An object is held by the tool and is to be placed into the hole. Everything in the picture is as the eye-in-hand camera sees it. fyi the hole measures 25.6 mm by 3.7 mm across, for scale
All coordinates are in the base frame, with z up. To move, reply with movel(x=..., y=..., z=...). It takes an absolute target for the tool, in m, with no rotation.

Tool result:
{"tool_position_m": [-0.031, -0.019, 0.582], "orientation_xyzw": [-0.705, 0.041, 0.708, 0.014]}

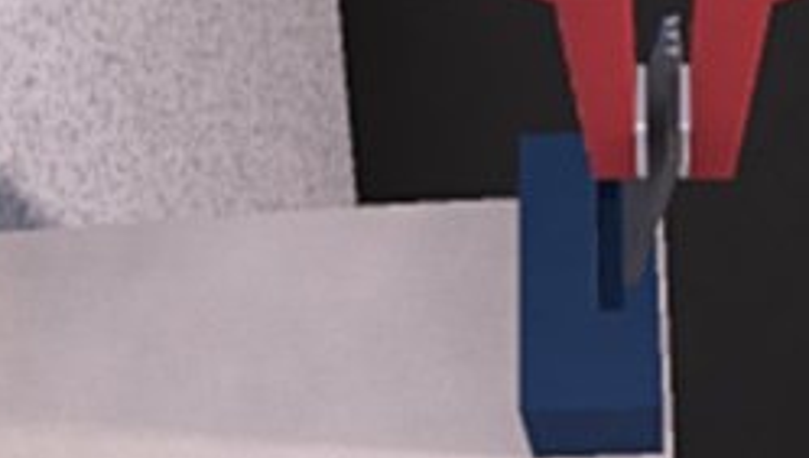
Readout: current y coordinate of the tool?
-0.019
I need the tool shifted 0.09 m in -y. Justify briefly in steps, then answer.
Now at [-0.031, -0.019, 0.582]
Move by [0.000, -0.090, 0.000]
x: -0.031 + 0.000 = -0.031
y: -0.019 - 0.090 = -0.109
z: 0.582 + 0.000 = 0.582
So: movel(x=-0.031, y=-0.109, z=0.582)
